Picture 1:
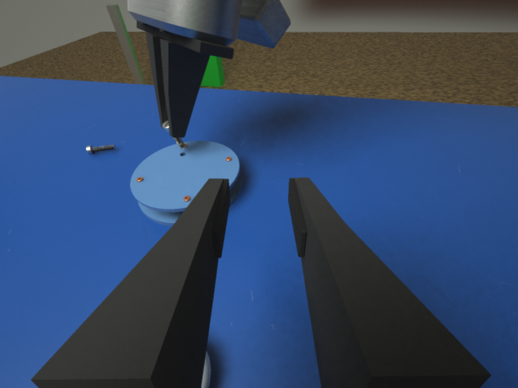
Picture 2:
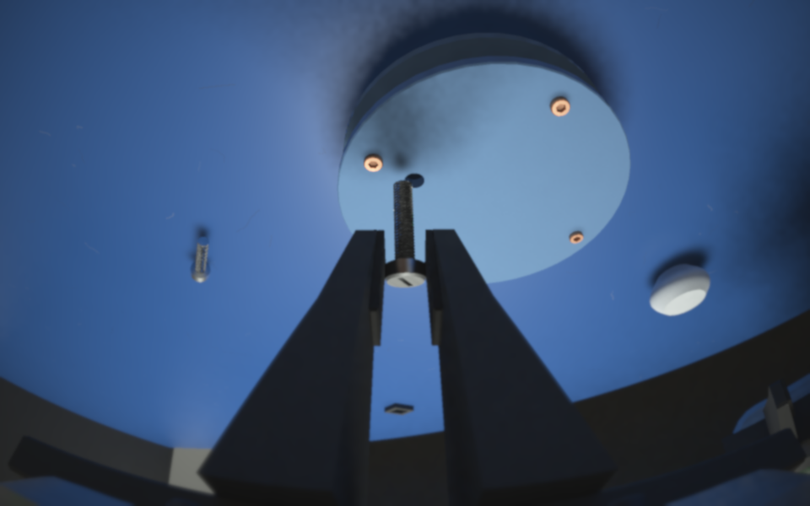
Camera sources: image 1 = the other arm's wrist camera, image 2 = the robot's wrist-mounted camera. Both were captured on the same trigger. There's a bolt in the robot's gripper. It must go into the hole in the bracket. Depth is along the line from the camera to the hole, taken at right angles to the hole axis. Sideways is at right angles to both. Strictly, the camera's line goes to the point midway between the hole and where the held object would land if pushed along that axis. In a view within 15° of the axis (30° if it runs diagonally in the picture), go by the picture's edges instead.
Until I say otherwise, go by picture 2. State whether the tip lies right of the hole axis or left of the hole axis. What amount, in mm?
left, 3.0 mm
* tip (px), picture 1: (183, 146)
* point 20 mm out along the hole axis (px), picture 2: (416, 238)
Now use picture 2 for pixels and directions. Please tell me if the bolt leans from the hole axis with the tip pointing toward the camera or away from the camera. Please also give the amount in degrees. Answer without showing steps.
toward, 15°
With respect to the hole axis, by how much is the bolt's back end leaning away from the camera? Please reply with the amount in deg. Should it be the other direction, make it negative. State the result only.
+15
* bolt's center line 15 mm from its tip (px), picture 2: (404, 238)
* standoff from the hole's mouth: 4.7 mm
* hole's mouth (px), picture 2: (414, 180)
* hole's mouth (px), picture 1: (183, 154)
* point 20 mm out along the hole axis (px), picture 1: (176, 133)
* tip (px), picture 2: (402, 184)
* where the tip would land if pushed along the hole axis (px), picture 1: (184, 151)
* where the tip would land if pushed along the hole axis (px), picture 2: (402, 172)
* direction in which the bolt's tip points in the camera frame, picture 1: [0.26, 0.57, 0.78]
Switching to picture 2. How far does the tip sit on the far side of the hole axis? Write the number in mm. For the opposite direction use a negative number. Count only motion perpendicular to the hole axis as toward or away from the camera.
-2.9
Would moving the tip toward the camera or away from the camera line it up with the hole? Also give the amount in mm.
away, 2.9 mm
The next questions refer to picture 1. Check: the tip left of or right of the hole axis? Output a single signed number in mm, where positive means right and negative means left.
+1.8
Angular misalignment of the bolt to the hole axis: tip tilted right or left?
right
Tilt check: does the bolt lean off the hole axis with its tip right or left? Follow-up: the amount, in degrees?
right, 14°
